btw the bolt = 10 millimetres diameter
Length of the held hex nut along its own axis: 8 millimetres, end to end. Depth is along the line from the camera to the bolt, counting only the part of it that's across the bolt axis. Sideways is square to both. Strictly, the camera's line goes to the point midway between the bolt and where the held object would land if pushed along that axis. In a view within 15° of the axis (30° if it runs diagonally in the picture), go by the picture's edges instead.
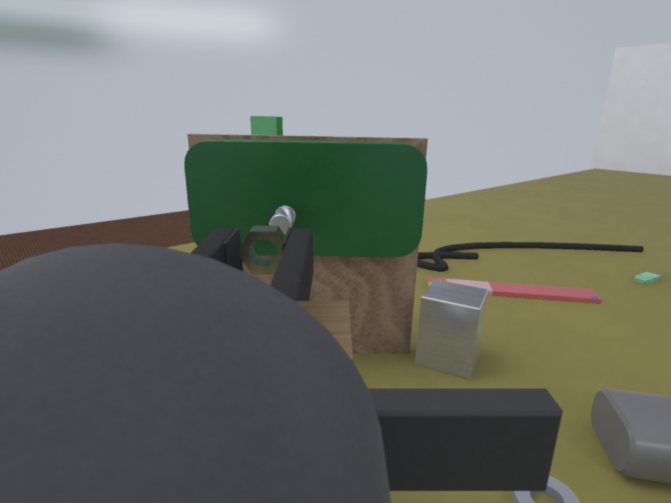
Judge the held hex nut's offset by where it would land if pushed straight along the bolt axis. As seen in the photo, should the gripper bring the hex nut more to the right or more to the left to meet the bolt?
It should bring it more to the right.

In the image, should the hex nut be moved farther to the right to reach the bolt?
Yes

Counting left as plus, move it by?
-0.8 mm
